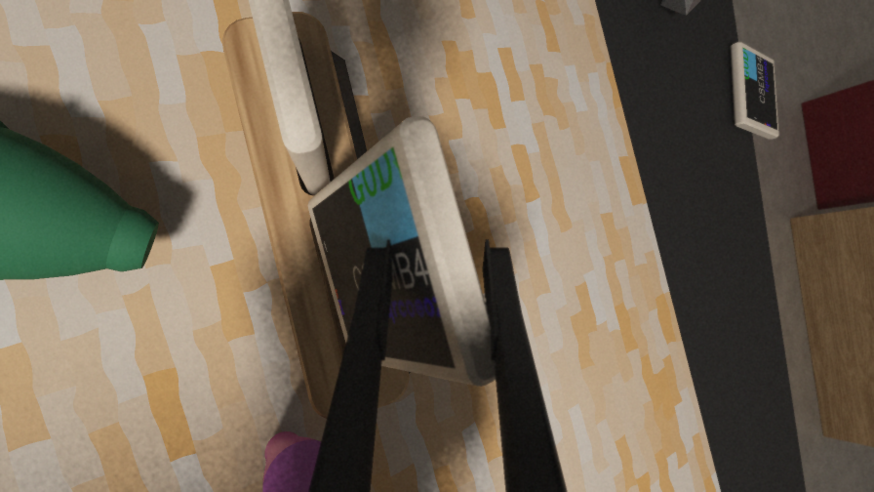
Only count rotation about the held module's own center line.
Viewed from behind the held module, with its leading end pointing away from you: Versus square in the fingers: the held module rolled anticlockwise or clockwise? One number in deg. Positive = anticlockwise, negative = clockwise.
18

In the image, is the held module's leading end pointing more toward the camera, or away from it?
away
